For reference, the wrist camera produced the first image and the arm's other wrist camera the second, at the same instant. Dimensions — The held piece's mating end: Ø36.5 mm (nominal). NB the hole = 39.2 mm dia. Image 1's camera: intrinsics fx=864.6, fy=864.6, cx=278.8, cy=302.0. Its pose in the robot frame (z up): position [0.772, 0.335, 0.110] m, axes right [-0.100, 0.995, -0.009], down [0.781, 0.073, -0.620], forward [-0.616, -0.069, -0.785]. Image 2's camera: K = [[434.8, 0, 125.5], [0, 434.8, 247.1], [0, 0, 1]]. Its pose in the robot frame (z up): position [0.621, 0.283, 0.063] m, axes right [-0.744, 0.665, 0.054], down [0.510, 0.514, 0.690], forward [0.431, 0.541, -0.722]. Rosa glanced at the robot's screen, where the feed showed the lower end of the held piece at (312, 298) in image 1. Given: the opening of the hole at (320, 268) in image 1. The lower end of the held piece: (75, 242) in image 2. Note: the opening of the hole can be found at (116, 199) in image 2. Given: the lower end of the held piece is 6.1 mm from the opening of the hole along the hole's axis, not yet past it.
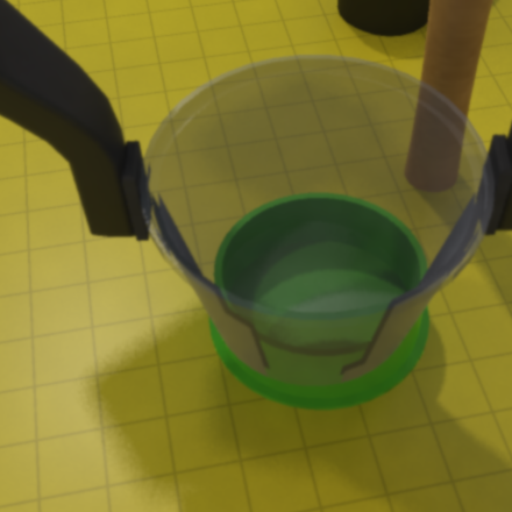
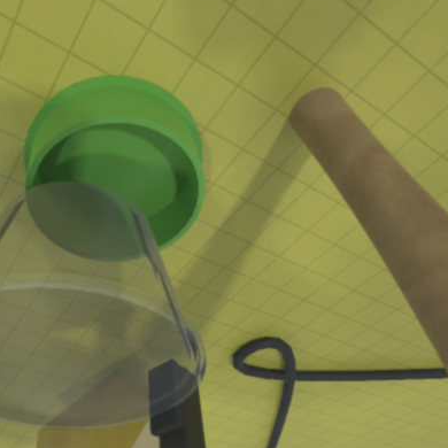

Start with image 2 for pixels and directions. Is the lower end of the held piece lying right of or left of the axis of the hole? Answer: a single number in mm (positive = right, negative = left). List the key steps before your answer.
Leading end at (75, 242), hole at (116, 199)
Gap along the axis ≈ 6.1 mm
Pushed straight in, it lands at (76, 225)
Its miss has a component of 39.9 px left
Scale that way ≈ 4.15 px/mm
Offset = 39.9 / 4.15 = 9.6 mm
Final answer: -9.6
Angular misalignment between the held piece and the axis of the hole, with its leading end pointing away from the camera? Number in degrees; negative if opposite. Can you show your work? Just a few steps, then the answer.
Leading end at (75, 242)
30 mm back along its center line: (63, 356)
If it were straight, that would be at (71, 351)
The difference has a component of 4.8 px away from the camera
At about 2.96 px/mm, that's 4.8 / 2.96 = 1.6 mm
Its tail end leans asin(1.6 / 30) = 3° that way, so its leading end points towards the camera
Final answer: -3
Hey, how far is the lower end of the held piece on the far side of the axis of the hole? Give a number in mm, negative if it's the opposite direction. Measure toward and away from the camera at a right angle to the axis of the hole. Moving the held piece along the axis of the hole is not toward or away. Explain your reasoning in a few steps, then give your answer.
Image 2: leading end at (75, 242), hole at (116, 199)
Image 1: leading end at (312, 298), hole at (320, 268)
Let g be the gap along the axis, d the offset away from image 2's camera, and s the offset to the right in image 2
s ≈ -9.6 mm
In image 2 it looks 9.6 mm out along the axis: 0.61 g + 0.79 d + 0.06 s = 9.6
In image 1 it looks -5.5 mm out along the axis: 0.65 g - 0.55 d + 0.52 s = -5.5
Solving: g = 6.1 mm, d = 8.2 mm
Final answer: 8.2
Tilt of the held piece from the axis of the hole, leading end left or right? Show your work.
Leading end at (75, 242)
30 mm back along its center line: (63, 356)
If it were straight, that would be at (71, 351)
The difference has a component of 8.2 px left
At about 5.34 px/mm, that's 8.2 / 5.34 = 1.5 mm
Its tail end leans asin(1.5 / 30) = 3° that way, so its leading end points right
Final answer: right
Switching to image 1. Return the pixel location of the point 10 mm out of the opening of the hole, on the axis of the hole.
(322, 233)
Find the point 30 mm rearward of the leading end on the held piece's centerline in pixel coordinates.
(315, 187)
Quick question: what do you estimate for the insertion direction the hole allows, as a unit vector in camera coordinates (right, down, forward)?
[0.01, 0.62, 0.78]
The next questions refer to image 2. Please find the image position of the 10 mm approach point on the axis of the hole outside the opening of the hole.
(118, 226)
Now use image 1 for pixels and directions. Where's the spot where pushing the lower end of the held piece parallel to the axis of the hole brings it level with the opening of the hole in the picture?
(311, 318)
